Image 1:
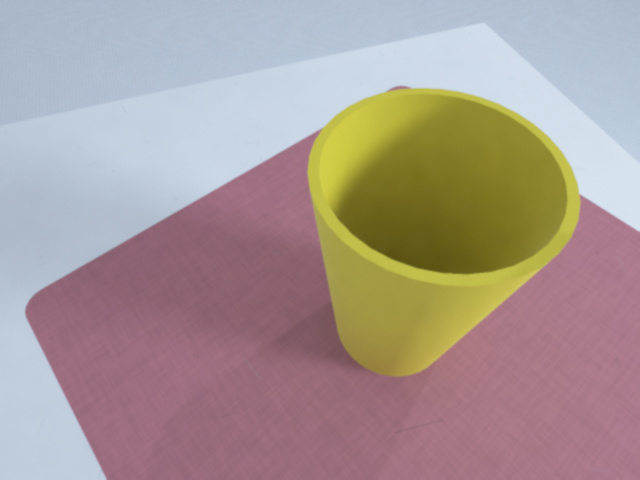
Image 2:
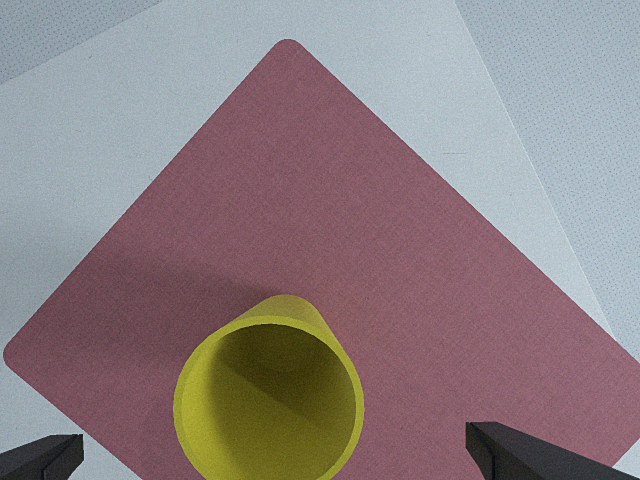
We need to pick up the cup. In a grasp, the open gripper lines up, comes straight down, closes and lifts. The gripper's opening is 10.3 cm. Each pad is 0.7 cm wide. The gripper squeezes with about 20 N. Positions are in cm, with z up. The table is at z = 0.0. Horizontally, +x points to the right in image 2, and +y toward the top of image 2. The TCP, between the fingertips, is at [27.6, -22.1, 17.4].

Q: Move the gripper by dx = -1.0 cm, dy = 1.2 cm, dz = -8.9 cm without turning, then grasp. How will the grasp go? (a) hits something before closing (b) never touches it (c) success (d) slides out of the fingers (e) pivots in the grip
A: d
